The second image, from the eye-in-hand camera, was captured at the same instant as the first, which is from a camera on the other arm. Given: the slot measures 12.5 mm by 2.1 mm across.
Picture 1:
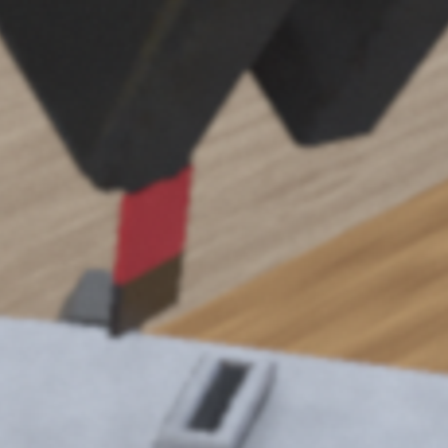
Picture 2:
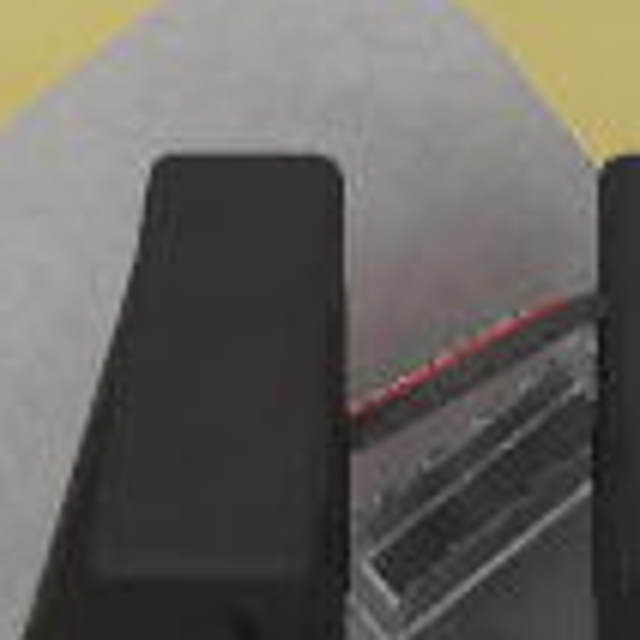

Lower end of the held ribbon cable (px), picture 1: [143, 320]
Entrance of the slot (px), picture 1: [217, 395]
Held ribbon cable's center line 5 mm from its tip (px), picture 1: [151, 250]
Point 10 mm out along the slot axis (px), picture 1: [231, 261]
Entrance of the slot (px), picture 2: [489, 493]
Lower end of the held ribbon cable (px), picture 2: [431, 373]
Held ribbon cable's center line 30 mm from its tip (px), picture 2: [494, 368]
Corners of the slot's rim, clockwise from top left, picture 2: [366, 562], [583, 387], [612, 424], [395, 599]
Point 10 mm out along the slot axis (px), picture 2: [491, 516]
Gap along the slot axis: 4.3 mm
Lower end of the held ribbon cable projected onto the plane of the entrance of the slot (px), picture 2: [432, 367]
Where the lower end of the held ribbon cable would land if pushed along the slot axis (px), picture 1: [139, 375]
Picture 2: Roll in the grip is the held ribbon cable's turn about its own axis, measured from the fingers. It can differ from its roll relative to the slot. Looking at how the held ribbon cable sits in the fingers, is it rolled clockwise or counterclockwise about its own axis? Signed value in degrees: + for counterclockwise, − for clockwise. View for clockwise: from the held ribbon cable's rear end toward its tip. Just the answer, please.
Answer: 29
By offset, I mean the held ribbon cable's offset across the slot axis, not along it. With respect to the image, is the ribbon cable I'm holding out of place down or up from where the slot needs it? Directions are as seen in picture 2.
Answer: up
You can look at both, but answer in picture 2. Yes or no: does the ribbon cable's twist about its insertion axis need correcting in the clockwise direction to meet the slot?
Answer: No
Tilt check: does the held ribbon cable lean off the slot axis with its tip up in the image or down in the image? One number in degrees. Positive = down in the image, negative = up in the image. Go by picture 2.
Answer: 4
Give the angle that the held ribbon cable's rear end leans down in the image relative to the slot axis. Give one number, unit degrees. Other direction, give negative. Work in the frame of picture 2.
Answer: -4
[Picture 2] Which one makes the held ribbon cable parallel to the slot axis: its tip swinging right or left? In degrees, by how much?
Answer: Right, 5°
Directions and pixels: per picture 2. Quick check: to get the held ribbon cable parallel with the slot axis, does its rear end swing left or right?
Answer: Left
